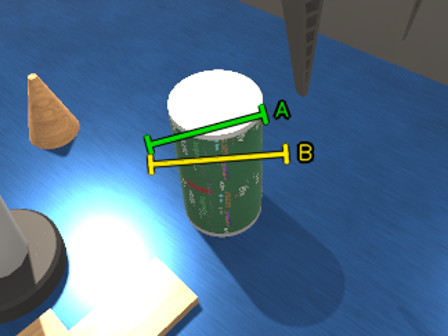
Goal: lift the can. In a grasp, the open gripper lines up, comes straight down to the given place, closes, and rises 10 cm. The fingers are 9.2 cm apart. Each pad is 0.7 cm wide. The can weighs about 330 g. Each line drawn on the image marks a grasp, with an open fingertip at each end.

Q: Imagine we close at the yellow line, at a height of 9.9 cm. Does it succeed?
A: No
